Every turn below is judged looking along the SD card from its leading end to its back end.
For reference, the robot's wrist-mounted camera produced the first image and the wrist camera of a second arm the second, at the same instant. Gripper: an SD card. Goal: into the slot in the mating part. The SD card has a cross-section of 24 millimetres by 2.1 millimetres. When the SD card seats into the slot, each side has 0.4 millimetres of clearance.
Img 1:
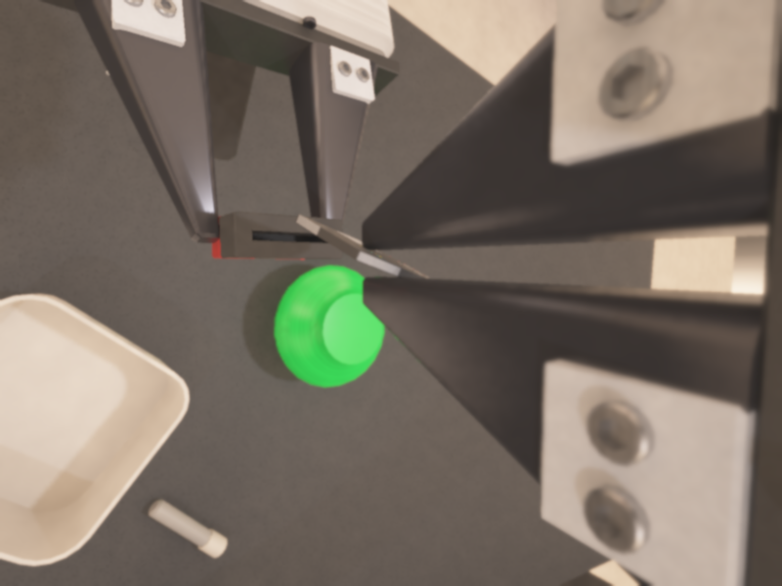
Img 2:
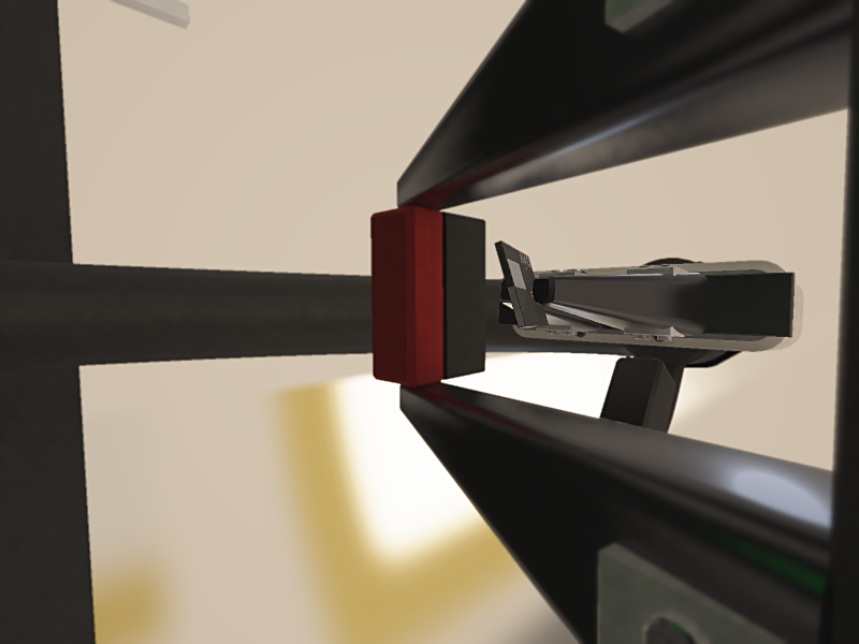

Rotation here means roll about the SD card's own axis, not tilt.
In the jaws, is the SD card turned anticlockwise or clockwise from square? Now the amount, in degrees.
anticlockwise, 18°
